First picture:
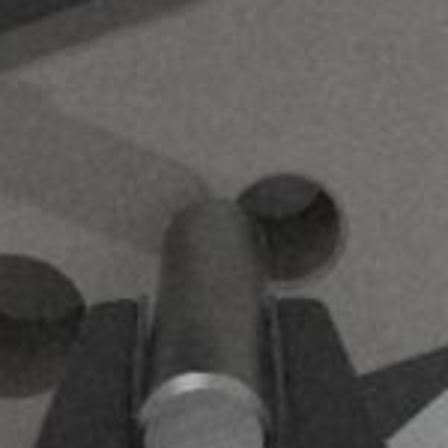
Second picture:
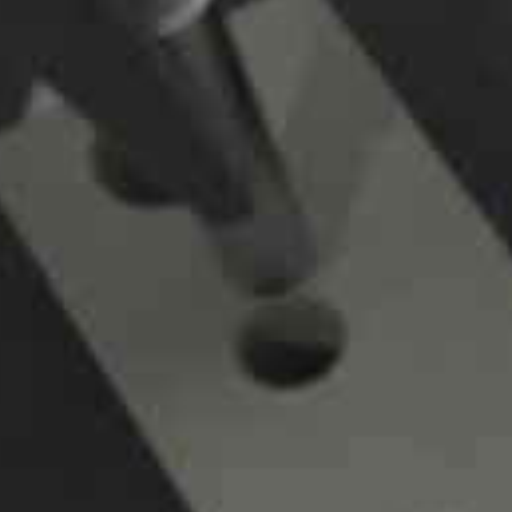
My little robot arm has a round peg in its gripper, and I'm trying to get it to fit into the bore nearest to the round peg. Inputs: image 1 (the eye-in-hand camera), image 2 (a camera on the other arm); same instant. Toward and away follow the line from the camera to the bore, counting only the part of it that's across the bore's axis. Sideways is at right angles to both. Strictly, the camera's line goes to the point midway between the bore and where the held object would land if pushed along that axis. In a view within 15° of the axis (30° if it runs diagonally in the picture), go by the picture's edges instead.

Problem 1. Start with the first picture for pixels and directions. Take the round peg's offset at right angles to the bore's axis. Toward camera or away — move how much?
0.9 mm away from the camera.

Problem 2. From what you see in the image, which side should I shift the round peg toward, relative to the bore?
The right
